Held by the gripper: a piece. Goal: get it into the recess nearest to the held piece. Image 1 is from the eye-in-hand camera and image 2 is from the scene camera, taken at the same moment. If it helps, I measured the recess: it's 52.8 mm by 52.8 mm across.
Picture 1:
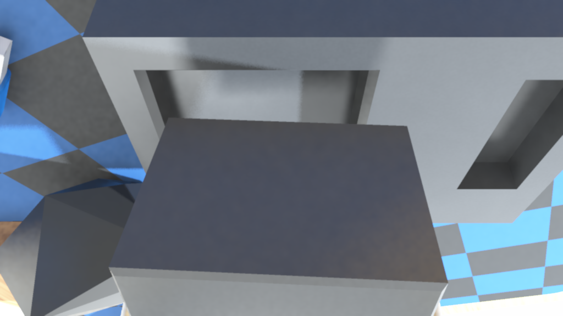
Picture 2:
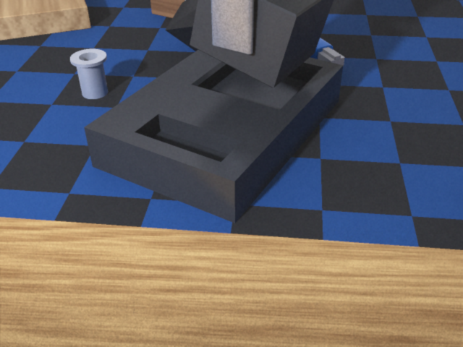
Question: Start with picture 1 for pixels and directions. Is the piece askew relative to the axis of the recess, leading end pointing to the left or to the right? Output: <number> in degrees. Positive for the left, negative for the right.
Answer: -3
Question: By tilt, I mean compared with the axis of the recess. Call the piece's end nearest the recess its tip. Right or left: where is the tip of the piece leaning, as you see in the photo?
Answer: right
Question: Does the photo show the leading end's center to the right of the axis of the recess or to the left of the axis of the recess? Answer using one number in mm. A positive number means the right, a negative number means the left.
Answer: 7
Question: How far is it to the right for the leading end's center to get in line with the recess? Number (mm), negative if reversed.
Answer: -7
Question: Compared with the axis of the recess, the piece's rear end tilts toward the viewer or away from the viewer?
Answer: Toward
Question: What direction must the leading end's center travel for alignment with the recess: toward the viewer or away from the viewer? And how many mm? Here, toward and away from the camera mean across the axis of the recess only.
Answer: 1 mm away
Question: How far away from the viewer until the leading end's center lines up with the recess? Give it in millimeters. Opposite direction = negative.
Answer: 1
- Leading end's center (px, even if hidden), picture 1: (285, 199)
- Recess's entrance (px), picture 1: (261, 143)
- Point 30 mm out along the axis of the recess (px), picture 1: (258, 242)
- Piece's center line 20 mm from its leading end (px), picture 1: (281, 265)
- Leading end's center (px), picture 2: (254, 50)
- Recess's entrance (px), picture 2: (258, 75)
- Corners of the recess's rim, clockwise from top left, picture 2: (195, 83), (241, 49), (318, 67), (278, 107)
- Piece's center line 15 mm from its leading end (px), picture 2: (260, 26)
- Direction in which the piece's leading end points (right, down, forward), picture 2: [-0.21, 0.72, 0.66]
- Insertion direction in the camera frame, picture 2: [0.01, 0.79, 0.61]
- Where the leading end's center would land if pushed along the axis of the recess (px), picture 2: (253, 80)
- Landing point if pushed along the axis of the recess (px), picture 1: (285, 142)
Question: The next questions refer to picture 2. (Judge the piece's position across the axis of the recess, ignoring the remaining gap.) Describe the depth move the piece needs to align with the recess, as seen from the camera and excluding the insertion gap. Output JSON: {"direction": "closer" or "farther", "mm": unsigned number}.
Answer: {"direction": "farther", "mm": 6}
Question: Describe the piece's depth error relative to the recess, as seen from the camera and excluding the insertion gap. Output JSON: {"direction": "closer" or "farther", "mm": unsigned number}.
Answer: {"direction": "closer", "mm": 6}
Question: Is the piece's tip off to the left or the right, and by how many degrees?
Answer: The left, 13°
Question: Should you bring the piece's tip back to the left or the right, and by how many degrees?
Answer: The right, 13°
